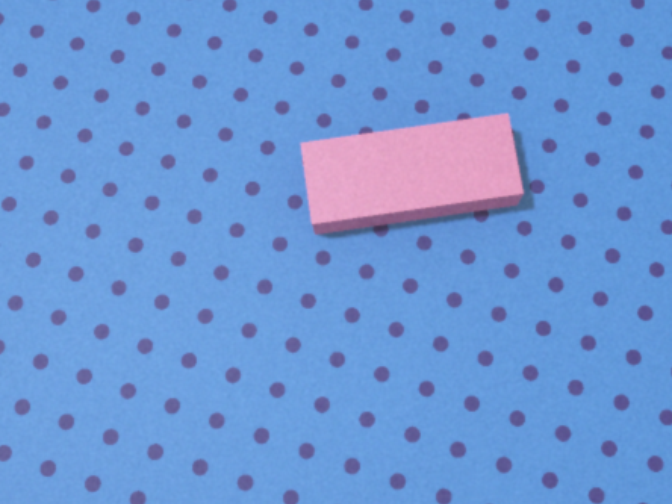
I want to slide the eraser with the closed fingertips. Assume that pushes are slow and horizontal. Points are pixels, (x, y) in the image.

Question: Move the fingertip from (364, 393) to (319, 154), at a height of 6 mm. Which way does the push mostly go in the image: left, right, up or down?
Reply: up

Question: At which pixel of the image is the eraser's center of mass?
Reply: (410, 174)

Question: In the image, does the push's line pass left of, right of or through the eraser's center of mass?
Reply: Left of it

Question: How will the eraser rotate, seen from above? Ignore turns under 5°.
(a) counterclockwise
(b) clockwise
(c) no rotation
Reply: b
